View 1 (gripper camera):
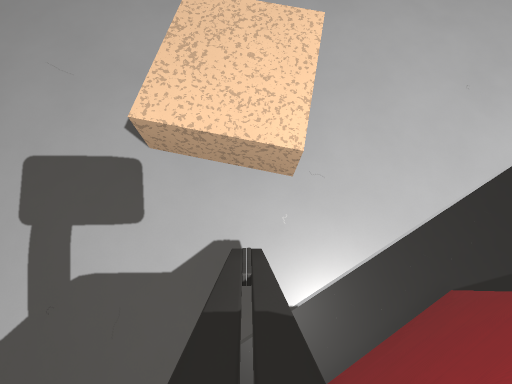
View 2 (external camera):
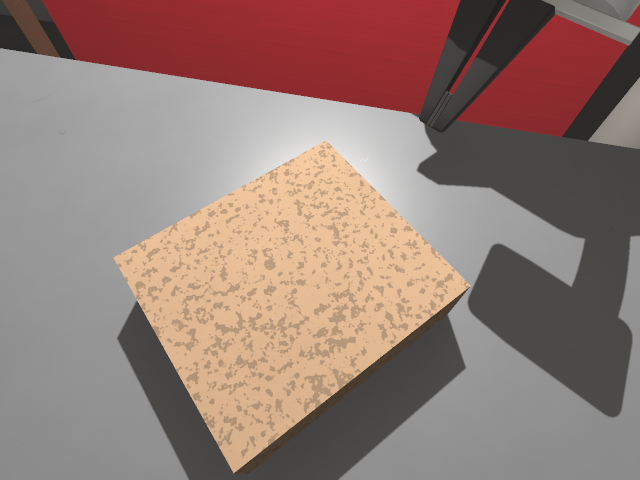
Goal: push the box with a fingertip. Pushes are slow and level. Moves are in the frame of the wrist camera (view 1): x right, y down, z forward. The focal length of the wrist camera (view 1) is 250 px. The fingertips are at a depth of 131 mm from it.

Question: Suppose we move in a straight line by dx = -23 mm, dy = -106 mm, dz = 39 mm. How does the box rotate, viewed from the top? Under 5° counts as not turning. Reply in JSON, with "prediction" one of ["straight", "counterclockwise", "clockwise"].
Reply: {"prediction": "clockwise"}

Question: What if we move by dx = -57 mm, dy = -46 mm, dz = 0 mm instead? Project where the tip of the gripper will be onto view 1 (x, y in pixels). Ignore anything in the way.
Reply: (138, 166)
